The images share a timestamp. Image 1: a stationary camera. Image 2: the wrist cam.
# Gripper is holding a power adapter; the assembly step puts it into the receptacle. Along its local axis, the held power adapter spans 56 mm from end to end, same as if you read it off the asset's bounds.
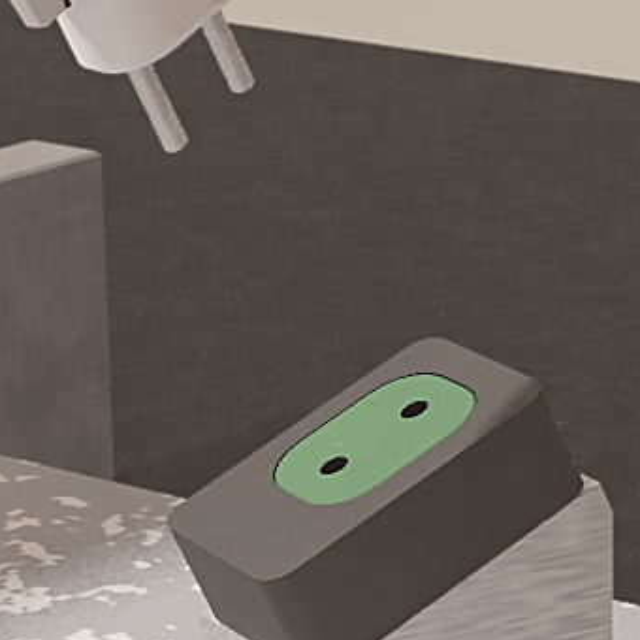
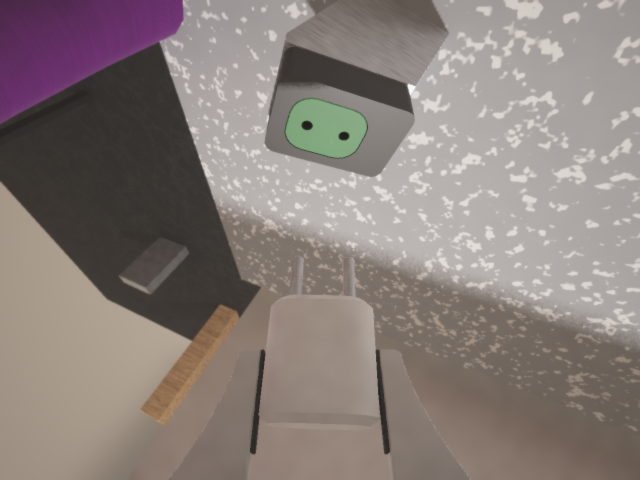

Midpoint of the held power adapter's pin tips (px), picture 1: (211, 117)
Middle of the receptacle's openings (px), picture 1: (374, 437)
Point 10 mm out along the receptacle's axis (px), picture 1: (353, 393)
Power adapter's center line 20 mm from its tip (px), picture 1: (164, 19)
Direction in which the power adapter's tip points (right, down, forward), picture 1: [0.35, 0.80, 0.49]
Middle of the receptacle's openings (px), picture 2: (325, 130)
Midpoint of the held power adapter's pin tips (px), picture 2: (323, 258)
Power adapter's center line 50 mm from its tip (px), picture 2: (319, 404)
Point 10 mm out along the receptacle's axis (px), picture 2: (325, 144)
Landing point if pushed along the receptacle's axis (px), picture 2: (326, 134)
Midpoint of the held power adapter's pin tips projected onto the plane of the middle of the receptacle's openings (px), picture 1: (364, 438)

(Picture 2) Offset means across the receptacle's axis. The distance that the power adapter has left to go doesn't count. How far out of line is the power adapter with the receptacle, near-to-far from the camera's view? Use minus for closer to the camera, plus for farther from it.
+2.2 mm

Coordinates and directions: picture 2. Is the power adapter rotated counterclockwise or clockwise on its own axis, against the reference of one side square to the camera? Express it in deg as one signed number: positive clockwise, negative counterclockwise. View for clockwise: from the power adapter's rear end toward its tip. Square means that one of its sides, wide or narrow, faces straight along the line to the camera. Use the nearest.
0

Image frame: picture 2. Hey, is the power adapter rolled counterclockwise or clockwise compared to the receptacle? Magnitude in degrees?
Counterclockwise, 18°

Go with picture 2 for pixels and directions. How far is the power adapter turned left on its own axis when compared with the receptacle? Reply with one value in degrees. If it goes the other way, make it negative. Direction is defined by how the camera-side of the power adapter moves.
18

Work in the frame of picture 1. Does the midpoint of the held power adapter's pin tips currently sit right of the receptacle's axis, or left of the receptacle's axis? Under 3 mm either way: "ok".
ok

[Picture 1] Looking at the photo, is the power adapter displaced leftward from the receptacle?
Yes
